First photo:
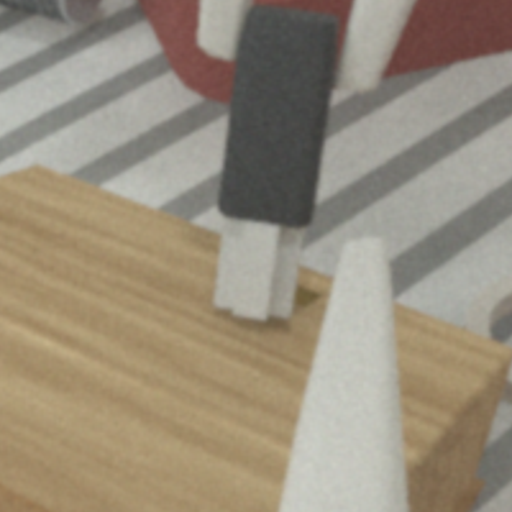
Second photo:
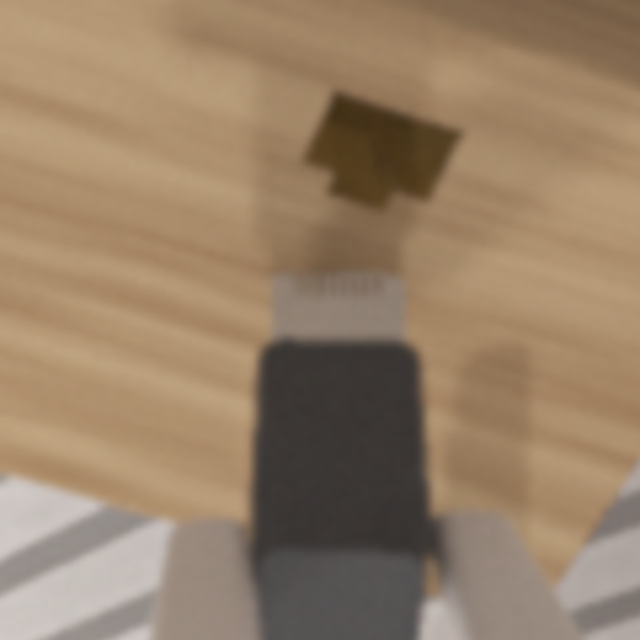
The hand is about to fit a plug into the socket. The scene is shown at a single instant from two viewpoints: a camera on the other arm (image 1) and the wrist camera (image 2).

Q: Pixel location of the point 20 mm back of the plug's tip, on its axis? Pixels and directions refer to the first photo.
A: [270, 181]
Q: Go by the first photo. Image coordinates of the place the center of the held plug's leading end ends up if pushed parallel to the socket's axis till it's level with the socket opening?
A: [250, 319]
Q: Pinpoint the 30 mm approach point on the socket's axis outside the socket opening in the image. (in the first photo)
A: [321, 116]
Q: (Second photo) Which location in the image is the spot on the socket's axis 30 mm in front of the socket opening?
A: [419, 335]
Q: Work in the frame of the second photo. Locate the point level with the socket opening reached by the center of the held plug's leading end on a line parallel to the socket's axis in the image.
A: [333, 292]
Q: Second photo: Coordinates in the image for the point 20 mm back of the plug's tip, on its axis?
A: [336, 425]
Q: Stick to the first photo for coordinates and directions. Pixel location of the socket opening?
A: [282, 288]
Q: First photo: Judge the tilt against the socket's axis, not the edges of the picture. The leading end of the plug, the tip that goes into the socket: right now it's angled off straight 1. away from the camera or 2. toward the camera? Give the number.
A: 2
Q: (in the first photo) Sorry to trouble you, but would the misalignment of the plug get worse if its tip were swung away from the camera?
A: No
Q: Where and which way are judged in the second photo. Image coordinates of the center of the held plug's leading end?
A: [335, 305]
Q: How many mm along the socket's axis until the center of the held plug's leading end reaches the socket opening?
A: 2.3 mm
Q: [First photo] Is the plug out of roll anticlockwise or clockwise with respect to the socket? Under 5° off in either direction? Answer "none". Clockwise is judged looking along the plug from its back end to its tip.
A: Anticlockwise
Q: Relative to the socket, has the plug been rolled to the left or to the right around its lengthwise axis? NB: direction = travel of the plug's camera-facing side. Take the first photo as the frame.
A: Right
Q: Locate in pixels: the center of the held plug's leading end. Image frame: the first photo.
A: [253, 305]
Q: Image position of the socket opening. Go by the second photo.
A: [382, 147]
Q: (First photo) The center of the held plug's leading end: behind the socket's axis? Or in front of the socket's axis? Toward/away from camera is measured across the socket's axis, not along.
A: In front
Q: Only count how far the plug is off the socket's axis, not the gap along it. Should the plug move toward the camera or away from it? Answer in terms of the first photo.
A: away
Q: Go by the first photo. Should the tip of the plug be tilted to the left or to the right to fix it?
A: The tip should be tilted to the left.
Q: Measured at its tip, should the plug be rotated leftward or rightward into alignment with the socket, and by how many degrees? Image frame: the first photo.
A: Leftward, 4.4°
